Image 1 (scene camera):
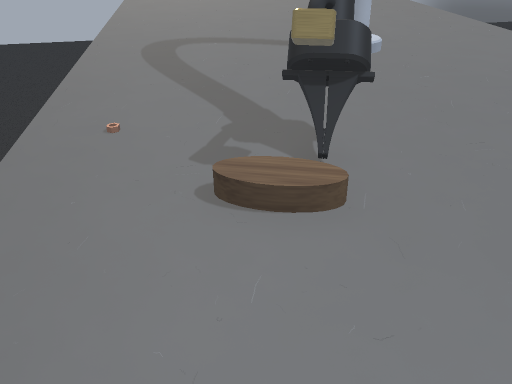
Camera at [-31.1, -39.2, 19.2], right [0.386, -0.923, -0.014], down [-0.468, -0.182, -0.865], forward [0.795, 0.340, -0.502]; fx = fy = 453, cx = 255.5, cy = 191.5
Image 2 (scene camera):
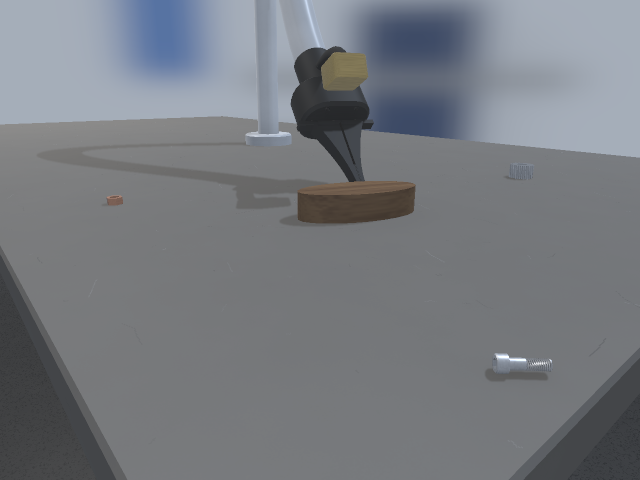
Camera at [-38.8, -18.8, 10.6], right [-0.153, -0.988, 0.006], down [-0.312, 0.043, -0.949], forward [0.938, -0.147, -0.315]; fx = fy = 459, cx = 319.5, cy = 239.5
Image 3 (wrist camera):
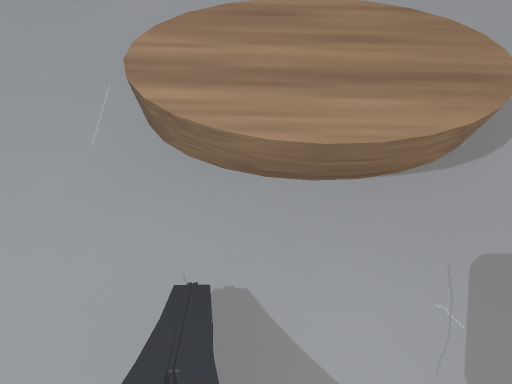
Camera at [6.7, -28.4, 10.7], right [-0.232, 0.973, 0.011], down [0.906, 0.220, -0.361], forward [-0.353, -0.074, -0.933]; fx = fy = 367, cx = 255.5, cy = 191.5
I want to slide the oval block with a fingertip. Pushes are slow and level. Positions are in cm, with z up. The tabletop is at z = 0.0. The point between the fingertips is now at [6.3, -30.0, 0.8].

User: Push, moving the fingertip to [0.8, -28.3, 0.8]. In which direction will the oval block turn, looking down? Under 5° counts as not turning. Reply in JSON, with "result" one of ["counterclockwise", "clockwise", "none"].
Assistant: {"result": "none"}
